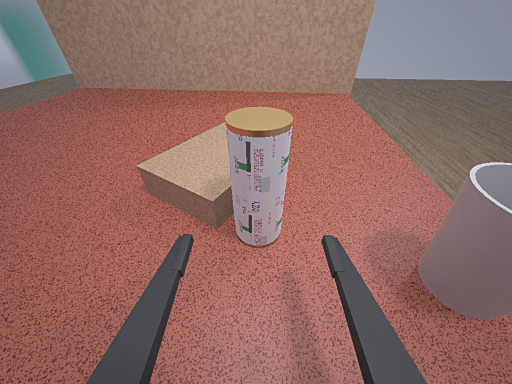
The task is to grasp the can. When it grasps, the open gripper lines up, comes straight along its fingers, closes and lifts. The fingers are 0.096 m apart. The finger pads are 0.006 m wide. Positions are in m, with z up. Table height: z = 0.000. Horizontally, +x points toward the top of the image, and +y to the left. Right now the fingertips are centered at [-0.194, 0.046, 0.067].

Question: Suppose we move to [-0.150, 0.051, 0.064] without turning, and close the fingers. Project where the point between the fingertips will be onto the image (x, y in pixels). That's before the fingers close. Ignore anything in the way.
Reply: [252, 201]

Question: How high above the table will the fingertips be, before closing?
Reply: 0.064 m

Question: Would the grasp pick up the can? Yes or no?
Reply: No

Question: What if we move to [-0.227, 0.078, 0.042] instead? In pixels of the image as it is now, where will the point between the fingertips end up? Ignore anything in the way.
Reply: [211, 299]

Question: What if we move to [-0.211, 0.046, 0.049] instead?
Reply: [257, 272]

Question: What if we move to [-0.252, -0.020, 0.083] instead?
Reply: [399, 317]

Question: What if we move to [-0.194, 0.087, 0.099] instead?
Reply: [195, 206]
